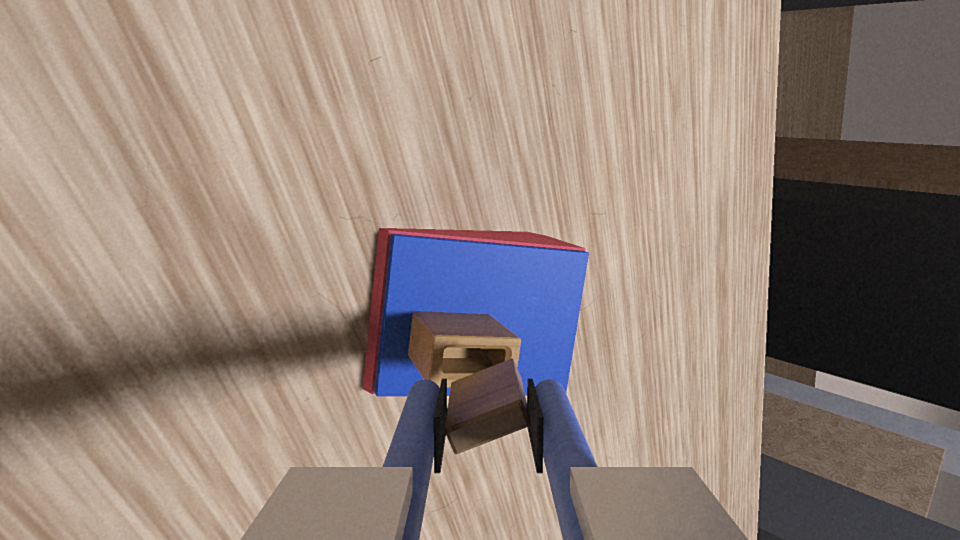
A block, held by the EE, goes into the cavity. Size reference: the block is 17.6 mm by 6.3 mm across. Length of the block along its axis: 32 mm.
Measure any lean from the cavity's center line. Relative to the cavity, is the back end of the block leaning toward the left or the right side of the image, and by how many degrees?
Toward the left side, 19 degrees

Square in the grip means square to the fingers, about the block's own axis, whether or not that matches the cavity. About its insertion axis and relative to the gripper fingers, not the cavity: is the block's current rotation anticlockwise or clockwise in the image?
anticlockwise

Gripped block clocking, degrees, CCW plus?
+22°

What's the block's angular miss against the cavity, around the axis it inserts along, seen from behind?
29 degrees counterclockwise

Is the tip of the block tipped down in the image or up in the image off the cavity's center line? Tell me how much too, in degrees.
4 deg down

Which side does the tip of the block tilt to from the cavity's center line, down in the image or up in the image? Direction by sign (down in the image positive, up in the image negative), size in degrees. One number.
+4
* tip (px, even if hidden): (486, 380)
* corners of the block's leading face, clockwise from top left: (453, 382), (511, 359), (519, 377), (460, 400)
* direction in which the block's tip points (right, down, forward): [0.00, -0.13, 0.99]

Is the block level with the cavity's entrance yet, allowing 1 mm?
no
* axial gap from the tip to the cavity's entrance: 14.1 mm
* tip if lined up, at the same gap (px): (493, 380)
